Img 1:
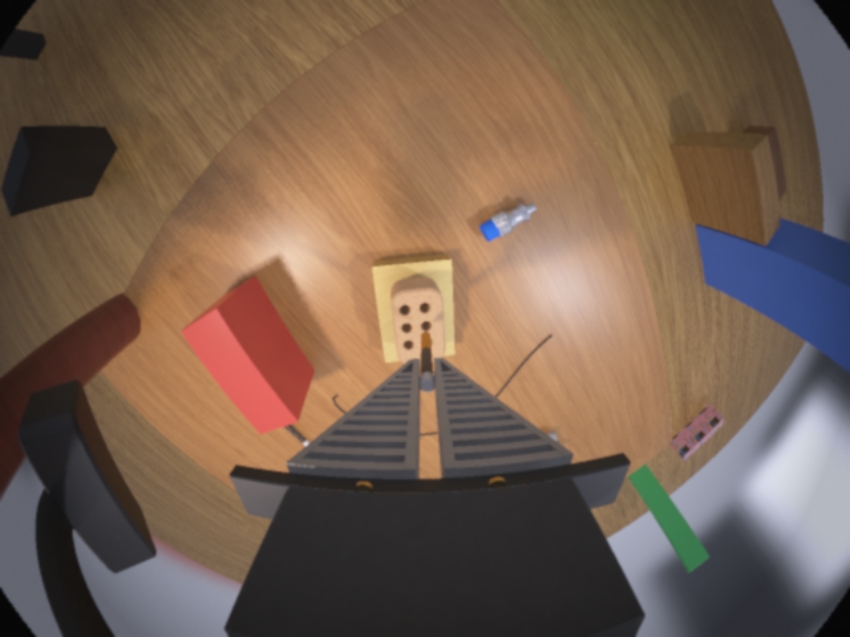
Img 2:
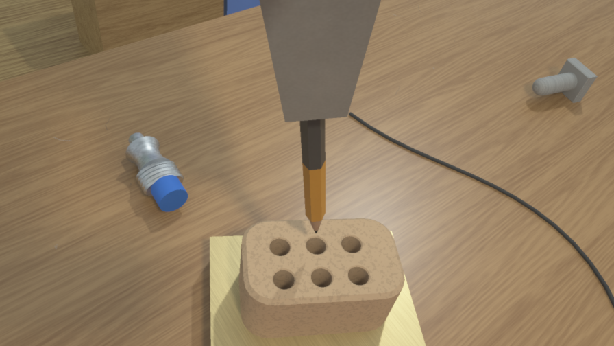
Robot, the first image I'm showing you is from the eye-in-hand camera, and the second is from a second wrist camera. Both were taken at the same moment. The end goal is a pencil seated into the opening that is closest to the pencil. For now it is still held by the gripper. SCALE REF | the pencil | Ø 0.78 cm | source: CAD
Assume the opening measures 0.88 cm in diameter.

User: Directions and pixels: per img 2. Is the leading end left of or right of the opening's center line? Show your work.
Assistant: Leading end at (316, 232), opening at (316, 245)
Gap along the axis ≈ 11.4 mm
Pushed straight in, it lands at (312, 248)
Its miss has a component of 3.1 px left
Scale that way ≈ 2.35 px/mm
Offset = 3.1 / 2.35 = 1.3 mm
=> Left
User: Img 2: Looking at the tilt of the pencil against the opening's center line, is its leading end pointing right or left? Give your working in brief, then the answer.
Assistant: Leading end at (316, 232)
50 mm back along its center line: (313, 157)
If it were straight, that would be at (337, 145)
The difference has a component of 20.3 px left
At about 3.0 px/mm, that's 20.3 / 3.0 = 6.8 mm
Its tail end leans asin(6.8 / 50) = 8° that way, so its leading end points right
=> Right
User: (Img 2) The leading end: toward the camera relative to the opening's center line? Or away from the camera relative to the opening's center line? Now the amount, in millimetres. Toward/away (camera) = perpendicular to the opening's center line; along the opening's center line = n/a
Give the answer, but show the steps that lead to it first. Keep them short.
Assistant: Img 2: leading end at (316, 232), opening at (316, 245)
Img 1: leading end at (425, 330), opening at (426, 326)
Let g be the gap along the axis, d the offset away from img 2's camera, and s the offset to the right in img 2
s ≈ -1.3 mm
In img 2 it looks 4.9 mm out along the axis: 0.58 g + 0.81 d = 4.9
In img 1 it looks -1.3 mm across the axis (right is positive): 0.87 d - 0.49 s = -1.3
Solving: g = 11.6 mm, d = -2.2 mm
=> Toward, 2.2 mm
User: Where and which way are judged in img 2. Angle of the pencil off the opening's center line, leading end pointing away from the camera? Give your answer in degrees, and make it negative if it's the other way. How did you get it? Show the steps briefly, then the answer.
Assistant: Leading end at (316, 232)
50 mm back along its center line: (313, 157)
If it were straight, that would be at (337, 145)
The difference has a component of 15.1 px toward the camera
At about 2.08 px/mm, that's 15.1 / 2.08 = 7.3 mm
Its tail end leans asin(7.3 / 50) = 8° that way, so its leading end points away from the camera
=> 8
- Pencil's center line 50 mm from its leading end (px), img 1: (426, 353)
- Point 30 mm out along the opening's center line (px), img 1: (431, 344)
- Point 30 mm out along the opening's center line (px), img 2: (327, 200)
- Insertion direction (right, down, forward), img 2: [-0.13, 0.67, 0.73]
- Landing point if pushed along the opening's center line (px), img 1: (424, 324)
